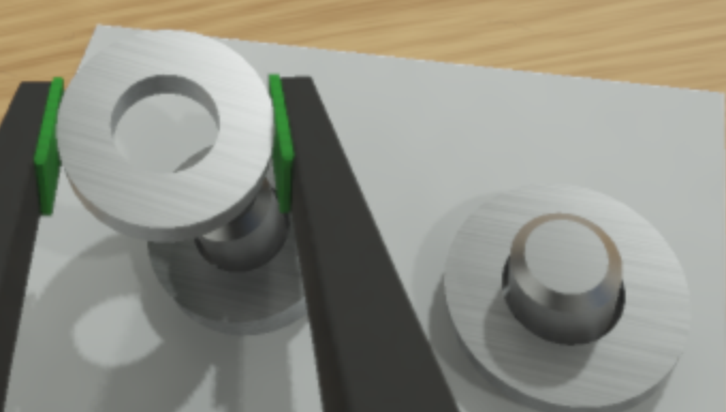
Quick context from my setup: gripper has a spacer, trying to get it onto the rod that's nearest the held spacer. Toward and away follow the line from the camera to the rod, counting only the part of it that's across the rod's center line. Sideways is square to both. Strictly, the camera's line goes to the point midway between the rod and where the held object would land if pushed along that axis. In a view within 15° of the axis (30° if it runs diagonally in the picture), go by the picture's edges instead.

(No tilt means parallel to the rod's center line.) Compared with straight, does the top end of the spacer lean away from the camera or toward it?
toward

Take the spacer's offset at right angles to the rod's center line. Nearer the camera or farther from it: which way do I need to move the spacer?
Nearer the camera.

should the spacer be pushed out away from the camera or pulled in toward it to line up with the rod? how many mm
pulled in toward the camera, 9.1 mm

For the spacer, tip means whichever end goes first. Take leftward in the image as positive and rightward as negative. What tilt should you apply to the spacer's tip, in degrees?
-11.2°

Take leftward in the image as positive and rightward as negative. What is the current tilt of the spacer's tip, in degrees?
11.2°

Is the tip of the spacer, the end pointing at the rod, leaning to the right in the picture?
No

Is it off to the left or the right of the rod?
left
